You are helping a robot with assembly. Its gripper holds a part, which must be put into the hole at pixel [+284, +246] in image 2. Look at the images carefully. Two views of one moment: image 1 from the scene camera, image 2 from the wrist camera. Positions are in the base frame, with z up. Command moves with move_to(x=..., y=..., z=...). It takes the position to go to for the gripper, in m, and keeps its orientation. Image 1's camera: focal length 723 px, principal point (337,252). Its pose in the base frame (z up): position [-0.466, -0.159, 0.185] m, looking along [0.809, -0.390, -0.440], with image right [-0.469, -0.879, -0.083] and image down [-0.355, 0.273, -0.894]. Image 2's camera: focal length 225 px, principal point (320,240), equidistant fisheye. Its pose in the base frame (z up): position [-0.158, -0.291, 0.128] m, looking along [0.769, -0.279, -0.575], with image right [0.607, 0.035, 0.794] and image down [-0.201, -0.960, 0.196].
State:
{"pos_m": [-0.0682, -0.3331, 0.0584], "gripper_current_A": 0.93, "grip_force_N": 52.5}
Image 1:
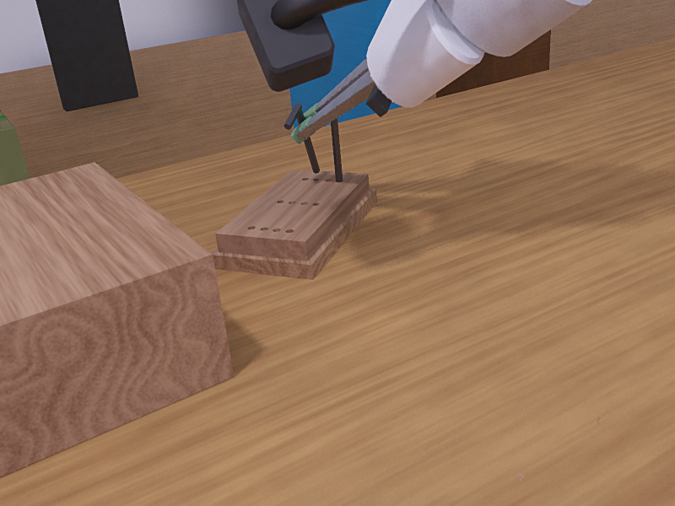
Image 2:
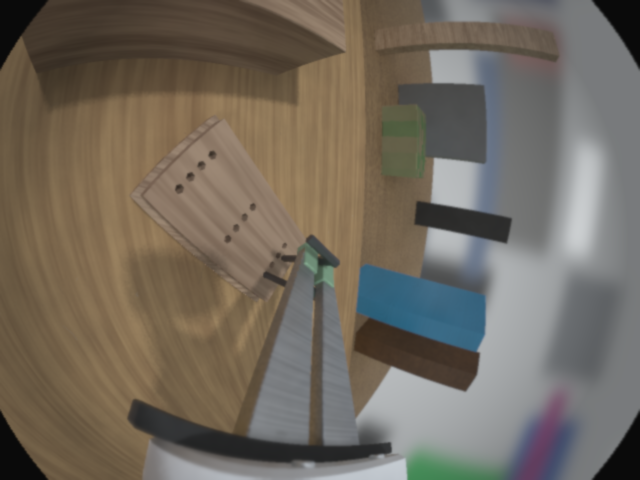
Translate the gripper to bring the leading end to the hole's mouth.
move_to(x=-0.0617, y=-0.3275, z=0.0527)
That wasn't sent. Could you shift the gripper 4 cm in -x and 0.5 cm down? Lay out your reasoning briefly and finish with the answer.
Now at [-0.0682, -0.3331, 0.0584]
Move by [-0.0400, 0.0000, -0.0050]
x: -0.0682 - 0.0400 = -0.1082
y: -0.3331 + 0.0000 = -0.3331
z: 0.0584 - 0.0050 = 0.0534
So: move_to(x=-0.1082, y=-0.3331, z=0.0534)
